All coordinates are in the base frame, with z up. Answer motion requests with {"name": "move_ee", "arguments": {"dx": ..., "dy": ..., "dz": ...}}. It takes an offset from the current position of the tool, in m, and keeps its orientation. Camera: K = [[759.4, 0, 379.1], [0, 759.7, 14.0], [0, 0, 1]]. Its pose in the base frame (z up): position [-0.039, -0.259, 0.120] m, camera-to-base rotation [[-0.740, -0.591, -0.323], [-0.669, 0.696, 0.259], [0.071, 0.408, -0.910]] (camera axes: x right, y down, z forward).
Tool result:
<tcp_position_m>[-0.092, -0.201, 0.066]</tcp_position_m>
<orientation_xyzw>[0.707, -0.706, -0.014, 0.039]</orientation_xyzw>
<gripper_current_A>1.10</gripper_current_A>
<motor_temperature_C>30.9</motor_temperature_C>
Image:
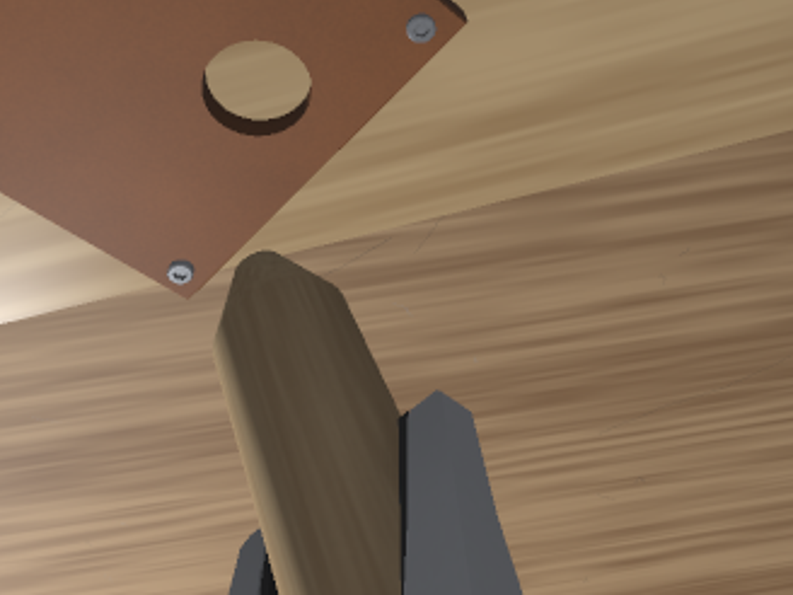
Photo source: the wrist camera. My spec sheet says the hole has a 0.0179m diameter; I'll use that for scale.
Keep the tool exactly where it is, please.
{"name": "move_ee", "arguments": {"dx": 0.000, "dy": 0.000, "dz": 0.000}}

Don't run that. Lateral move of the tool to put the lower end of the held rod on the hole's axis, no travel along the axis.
{"name": "move_ee", "arguments": {"dx": 0.010, "dy": -0.009, "dz": 0.000}}
